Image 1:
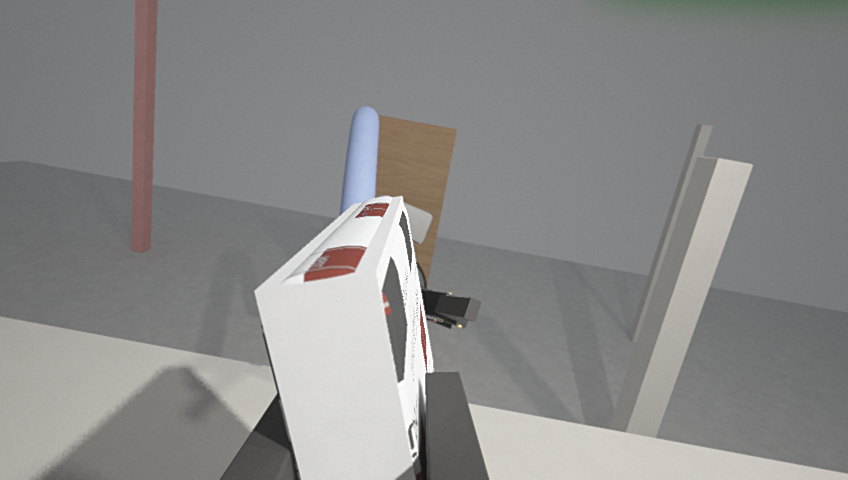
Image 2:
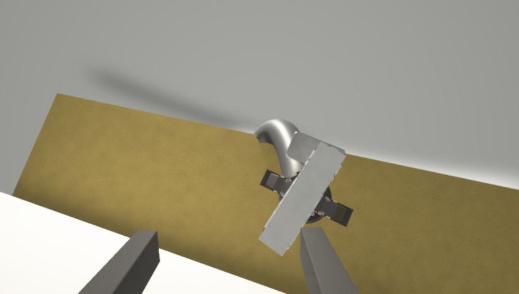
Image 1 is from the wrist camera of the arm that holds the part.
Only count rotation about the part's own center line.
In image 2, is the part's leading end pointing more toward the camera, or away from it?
toward
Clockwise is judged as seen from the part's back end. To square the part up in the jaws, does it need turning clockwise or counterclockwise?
clockwise
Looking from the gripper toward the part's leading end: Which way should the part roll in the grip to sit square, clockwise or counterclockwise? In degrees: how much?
clockwise, 8 degrees
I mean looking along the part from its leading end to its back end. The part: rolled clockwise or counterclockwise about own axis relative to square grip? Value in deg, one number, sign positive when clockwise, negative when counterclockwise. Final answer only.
8
